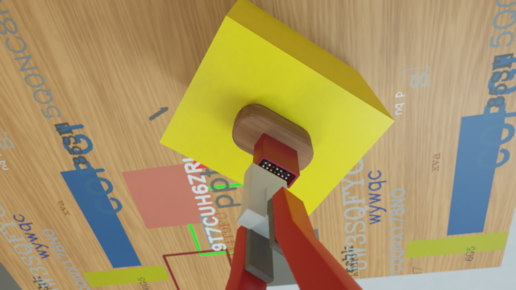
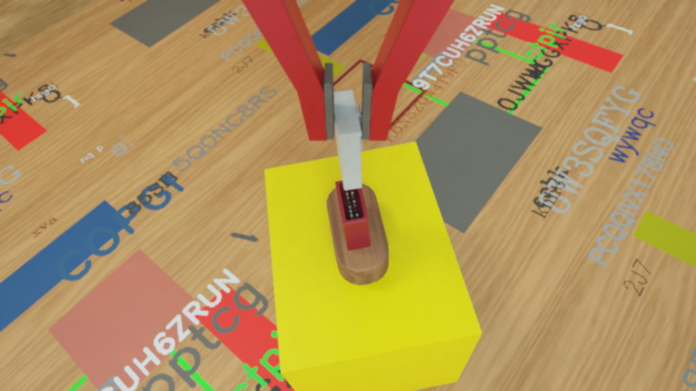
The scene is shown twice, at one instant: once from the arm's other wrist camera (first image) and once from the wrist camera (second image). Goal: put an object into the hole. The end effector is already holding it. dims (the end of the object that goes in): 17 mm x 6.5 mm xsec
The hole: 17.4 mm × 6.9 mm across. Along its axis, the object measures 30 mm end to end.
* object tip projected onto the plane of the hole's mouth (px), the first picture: [265, 164]
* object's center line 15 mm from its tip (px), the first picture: [265, 199]
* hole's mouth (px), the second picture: [351, 199]
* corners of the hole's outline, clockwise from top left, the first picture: [263, 158], [296, 175], [288, 186], [255, 169]
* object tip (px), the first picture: [265, 177]
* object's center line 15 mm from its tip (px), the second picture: [347, 143]

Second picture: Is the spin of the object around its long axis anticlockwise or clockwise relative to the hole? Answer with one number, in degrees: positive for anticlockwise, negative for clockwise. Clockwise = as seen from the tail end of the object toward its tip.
-2

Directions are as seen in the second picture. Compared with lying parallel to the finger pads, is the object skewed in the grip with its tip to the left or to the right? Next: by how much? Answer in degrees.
3 deg right
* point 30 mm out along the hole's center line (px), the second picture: [344, 147]

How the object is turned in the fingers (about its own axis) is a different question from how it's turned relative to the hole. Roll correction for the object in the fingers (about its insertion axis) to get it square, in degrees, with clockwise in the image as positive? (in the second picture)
8°

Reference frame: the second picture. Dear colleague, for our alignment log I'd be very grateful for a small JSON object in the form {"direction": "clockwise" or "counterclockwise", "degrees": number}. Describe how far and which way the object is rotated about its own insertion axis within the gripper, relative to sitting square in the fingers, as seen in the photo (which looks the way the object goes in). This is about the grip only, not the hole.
{"direction": "counterclockwise", "degrees": 8}

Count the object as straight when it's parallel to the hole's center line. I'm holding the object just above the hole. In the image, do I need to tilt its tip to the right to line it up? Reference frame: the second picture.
Yes

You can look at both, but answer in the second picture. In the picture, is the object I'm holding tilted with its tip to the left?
Yes
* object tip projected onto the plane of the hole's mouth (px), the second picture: [351, 186]
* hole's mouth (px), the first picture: [276, 172]
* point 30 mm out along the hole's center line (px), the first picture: [276, 219]
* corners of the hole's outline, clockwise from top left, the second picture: [338, 182], [356, 179], [364, 217], [346, 220]

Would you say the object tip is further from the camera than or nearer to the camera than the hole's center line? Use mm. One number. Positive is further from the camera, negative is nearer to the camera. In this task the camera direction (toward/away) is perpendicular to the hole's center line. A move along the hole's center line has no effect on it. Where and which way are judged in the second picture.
+6

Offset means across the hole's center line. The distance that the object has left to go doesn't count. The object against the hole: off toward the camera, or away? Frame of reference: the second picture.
away
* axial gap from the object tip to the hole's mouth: 10 mm
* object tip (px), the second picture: [349, 170]
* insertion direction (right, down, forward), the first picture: [0.04, -0.49, 0.87]

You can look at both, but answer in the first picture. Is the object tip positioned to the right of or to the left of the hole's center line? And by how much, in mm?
4 mm left
